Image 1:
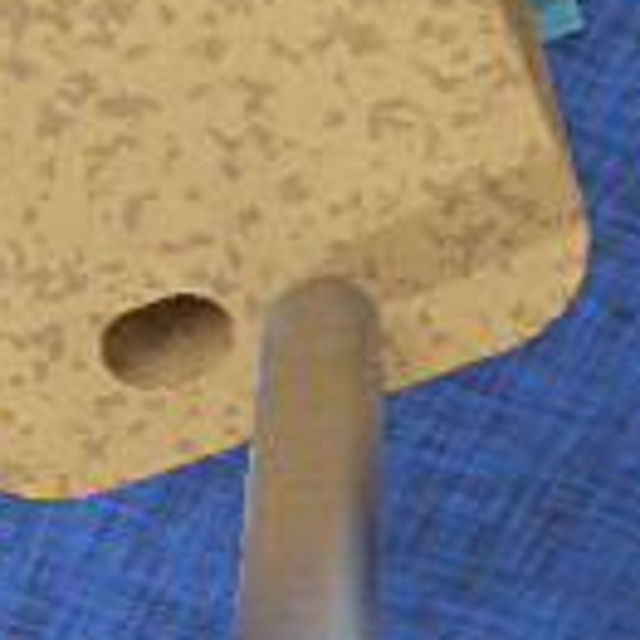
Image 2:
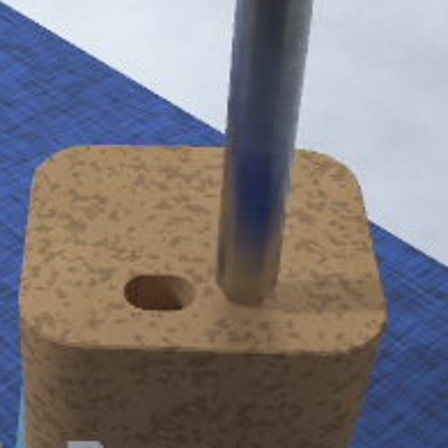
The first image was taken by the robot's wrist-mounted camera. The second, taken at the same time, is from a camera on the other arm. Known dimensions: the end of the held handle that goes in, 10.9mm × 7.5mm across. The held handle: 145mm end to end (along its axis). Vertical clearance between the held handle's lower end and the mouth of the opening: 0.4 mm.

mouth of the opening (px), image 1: (168, 342)
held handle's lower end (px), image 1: (322, 298)
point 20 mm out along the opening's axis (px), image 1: (162, 486)
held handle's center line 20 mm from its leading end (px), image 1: (317, 432)
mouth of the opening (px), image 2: (159, 292)
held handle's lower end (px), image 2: (243, 296)
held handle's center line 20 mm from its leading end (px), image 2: (253, 201)
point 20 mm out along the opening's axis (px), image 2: (167, 202)
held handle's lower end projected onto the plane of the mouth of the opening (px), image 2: (243, 298)
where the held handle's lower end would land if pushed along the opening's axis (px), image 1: (322, 296)
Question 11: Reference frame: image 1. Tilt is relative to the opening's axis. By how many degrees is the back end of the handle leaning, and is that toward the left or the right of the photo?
3°, toward the left.
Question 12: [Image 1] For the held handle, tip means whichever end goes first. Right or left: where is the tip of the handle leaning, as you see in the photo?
right
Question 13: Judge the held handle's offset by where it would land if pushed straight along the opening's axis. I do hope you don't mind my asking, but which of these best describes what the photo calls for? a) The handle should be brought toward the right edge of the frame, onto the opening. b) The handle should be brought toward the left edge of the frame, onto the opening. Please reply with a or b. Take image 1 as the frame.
b
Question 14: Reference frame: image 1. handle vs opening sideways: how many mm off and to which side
14 mm, right
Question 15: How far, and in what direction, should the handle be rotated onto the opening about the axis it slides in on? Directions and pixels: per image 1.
12 degrees counterclockwise
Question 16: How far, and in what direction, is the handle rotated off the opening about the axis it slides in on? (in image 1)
12 degrees clockwise
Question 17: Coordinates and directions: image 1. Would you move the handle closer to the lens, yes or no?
No
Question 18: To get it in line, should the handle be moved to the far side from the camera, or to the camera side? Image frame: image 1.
To the far side from the camera, 5 mm.
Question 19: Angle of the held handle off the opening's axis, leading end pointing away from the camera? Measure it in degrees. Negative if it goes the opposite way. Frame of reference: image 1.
+2
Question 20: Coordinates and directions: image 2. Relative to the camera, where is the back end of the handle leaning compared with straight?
Away from the camera
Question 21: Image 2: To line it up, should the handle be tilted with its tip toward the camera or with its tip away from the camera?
Tilt it 3° with its tip away from the camera.
